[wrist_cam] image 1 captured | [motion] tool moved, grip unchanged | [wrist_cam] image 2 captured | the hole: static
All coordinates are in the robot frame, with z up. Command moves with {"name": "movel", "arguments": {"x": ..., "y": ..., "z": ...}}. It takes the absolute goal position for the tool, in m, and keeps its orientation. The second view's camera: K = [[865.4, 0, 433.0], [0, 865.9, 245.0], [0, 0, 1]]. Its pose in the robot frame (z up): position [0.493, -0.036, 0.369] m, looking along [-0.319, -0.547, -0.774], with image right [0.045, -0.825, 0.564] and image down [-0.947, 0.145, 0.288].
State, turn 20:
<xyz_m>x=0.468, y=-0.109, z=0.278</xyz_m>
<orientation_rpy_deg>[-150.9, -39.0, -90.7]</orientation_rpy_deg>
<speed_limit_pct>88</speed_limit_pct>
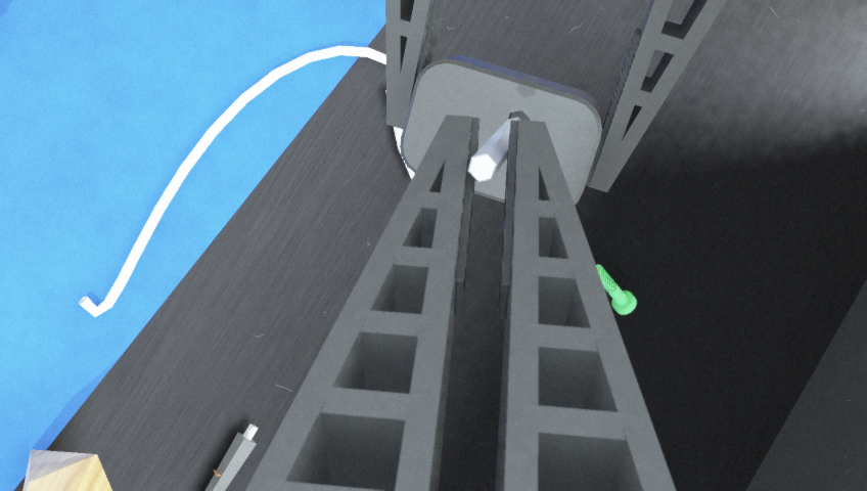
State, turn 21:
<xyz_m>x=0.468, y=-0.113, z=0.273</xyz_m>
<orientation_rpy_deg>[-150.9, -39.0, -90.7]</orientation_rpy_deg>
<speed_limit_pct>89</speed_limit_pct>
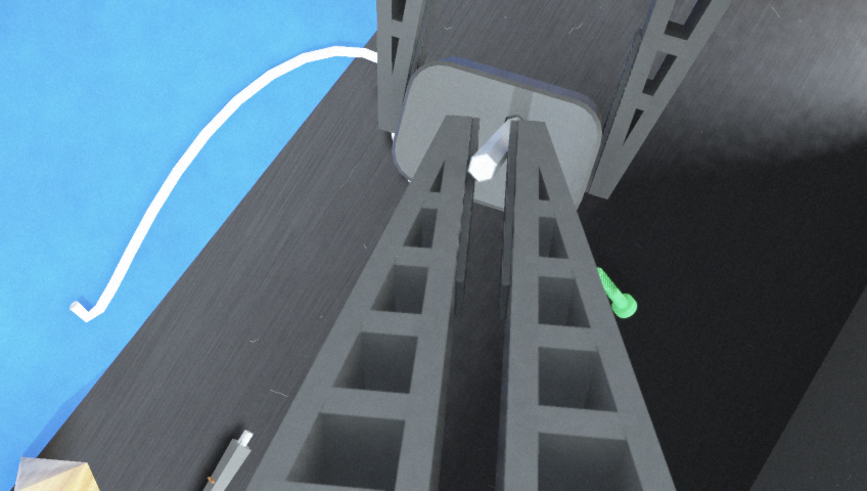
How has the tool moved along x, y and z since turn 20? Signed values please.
x=0.000, y=-0.004, z=-0.005
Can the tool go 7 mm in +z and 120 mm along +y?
{"name": "movel", "arguments": {"x": 0.468, "y": 0.007, "z": 0.280}}
